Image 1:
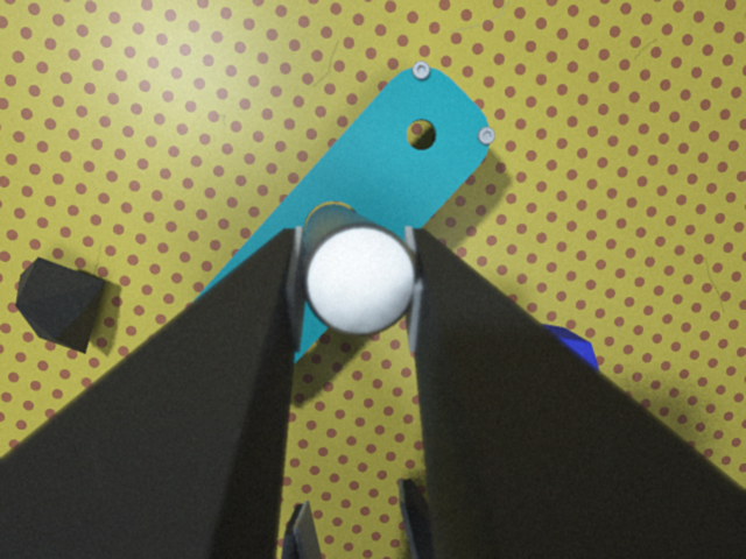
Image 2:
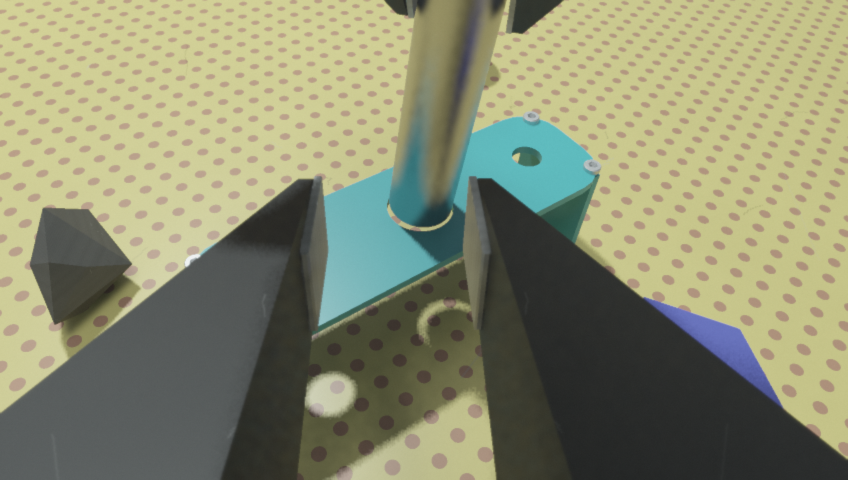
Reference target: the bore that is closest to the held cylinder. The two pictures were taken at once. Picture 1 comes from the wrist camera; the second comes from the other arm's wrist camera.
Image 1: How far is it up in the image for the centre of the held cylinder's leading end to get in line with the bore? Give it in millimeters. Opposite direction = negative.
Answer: 0.4
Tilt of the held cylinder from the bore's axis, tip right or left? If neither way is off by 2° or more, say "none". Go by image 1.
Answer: left
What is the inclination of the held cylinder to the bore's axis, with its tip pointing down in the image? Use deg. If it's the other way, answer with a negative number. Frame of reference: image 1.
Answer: -2
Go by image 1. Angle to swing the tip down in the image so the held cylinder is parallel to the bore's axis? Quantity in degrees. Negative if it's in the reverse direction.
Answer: 2
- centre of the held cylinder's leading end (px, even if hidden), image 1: x=333, y=232
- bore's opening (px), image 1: x=333, y=231
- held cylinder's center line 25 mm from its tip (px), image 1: x=337, y=239
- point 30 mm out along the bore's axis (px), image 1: x=329, y=236
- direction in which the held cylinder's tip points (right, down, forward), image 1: [-0.13, -0.18, 0.98]
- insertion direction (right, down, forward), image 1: [-0.04, -0.14, 0.99]
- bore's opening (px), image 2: x=420, y=206
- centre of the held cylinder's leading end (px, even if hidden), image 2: x=420, y=204
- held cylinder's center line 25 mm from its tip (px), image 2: x=431, y=149
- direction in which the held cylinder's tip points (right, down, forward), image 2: [-0.13, 0.61, 0.78]
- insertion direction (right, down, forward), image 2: [-0.05, 0.66, 0.75]
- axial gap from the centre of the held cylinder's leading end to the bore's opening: 1.1 mm
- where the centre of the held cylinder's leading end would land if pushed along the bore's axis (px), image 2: x=419, y=207
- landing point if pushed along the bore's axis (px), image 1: x=333, y=232
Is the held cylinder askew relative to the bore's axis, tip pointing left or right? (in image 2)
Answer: left
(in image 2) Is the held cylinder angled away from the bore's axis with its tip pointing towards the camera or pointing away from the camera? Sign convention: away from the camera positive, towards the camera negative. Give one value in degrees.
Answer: 3
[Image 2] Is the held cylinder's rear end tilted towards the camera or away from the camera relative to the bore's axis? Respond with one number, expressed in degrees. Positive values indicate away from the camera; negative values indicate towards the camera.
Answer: -3
